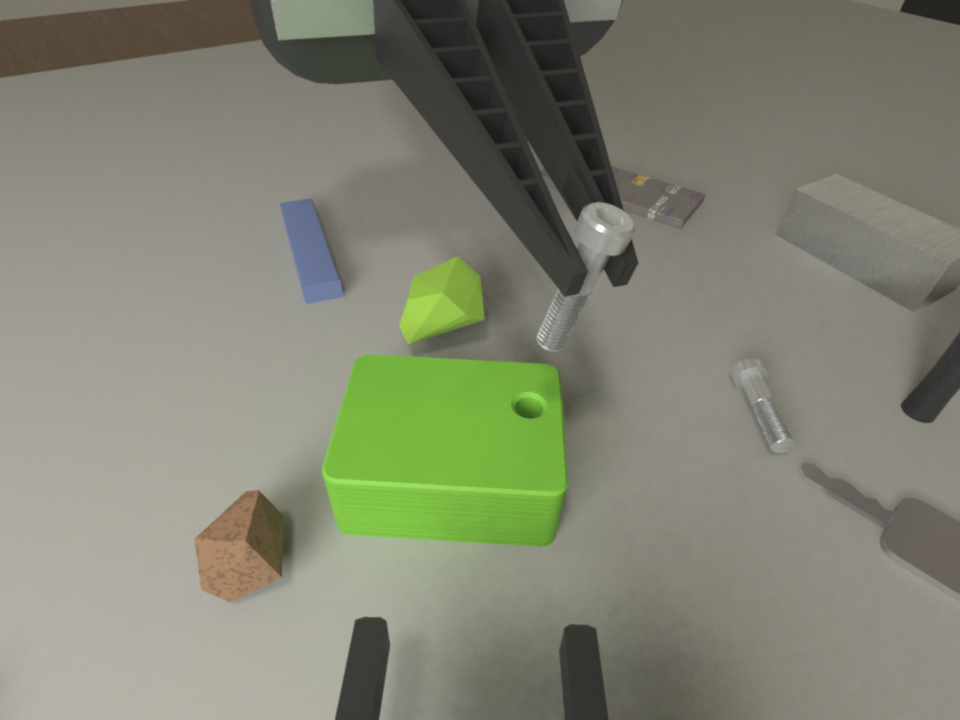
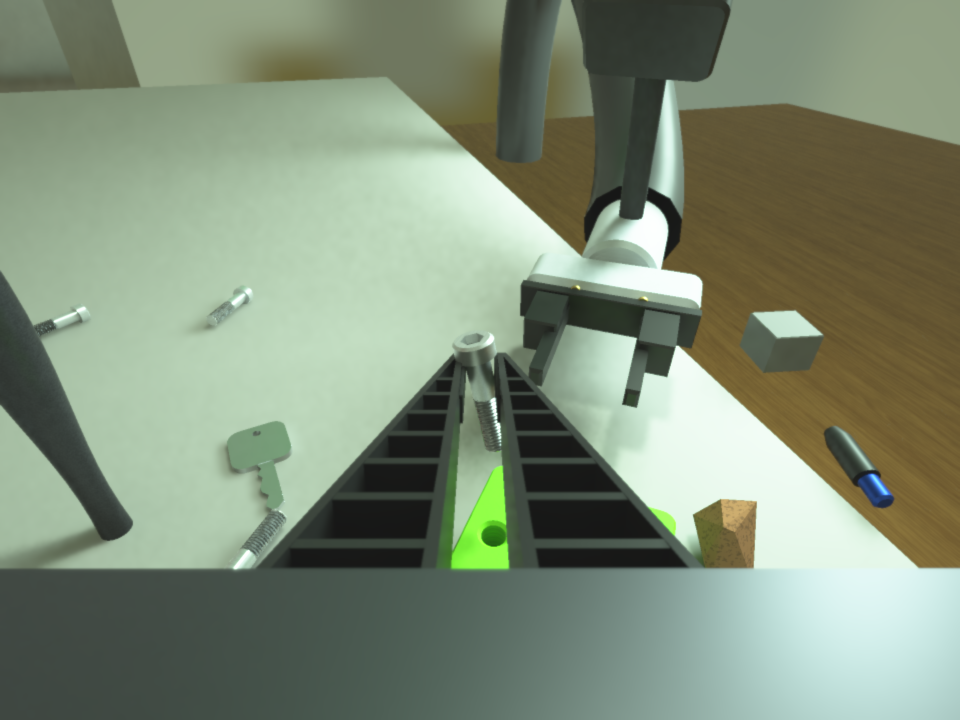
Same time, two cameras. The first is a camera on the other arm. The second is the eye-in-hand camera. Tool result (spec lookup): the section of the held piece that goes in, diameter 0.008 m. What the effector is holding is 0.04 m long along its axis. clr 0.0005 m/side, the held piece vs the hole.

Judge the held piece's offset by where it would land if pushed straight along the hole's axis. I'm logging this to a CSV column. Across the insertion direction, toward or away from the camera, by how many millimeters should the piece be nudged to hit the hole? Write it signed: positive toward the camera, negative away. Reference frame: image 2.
8.5
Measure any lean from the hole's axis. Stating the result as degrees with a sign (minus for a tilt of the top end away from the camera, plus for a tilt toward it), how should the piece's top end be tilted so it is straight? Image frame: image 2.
+6°
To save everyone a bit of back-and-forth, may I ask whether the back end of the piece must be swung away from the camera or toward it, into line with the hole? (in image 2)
Toward
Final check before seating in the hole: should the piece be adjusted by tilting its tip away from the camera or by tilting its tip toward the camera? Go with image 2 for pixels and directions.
It should be adjusted by tilting its tip 6° away from the camera.
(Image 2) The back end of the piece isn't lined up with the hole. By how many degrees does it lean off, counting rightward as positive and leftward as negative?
-12°
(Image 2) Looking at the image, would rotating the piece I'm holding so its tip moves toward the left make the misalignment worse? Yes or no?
No
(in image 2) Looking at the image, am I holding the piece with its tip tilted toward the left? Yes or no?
No
